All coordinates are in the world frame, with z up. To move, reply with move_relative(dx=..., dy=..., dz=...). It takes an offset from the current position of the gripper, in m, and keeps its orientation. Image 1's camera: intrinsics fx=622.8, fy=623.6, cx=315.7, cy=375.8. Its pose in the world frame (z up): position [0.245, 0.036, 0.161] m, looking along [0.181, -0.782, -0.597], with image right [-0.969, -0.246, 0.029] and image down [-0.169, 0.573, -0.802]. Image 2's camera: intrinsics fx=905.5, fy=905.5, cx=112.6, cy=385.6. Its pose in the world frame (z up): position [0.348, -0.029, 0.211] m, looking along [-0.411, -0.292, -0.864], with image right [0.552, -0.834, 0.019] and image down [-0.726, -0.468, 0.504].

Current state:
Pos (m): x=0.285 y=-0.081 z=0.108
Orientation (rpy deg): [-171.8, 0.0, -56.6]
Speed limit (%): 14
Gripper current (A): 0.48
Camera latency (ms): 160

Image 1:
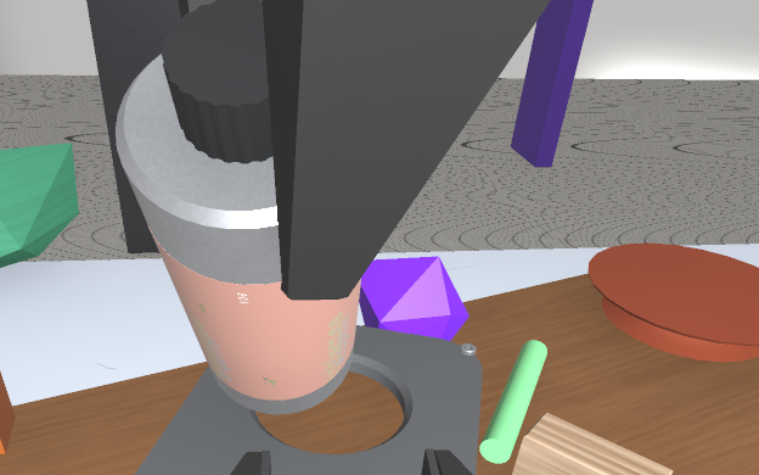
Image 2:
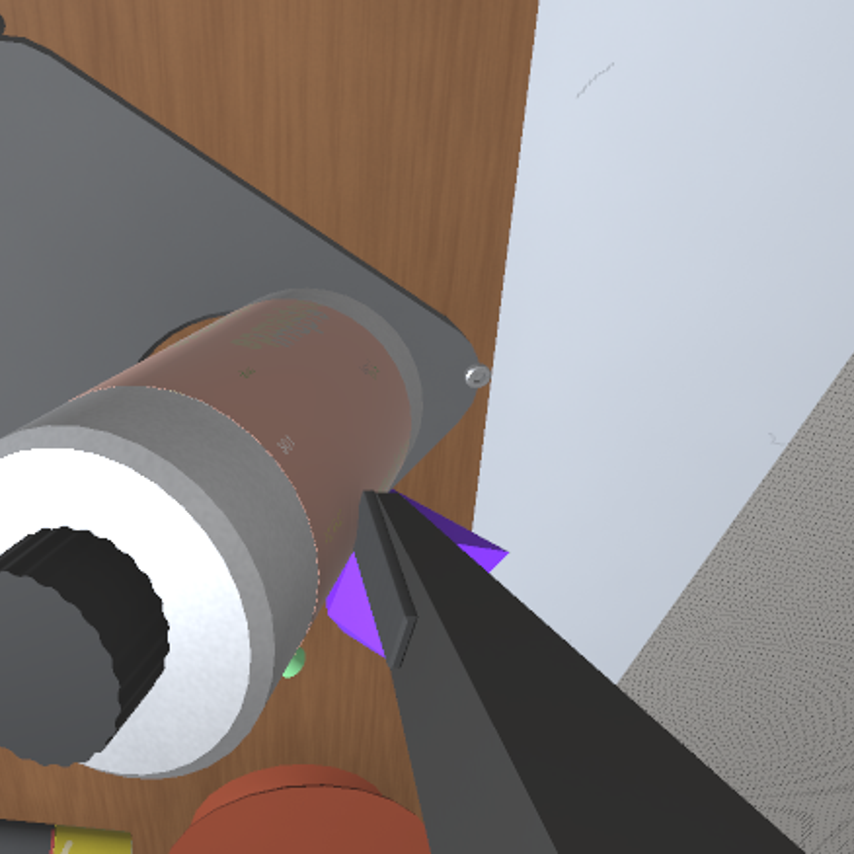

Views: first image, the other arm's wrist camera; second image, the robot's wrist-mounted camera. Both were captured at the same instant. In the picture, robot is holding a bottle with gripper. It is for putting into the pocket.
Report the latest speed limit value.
14%
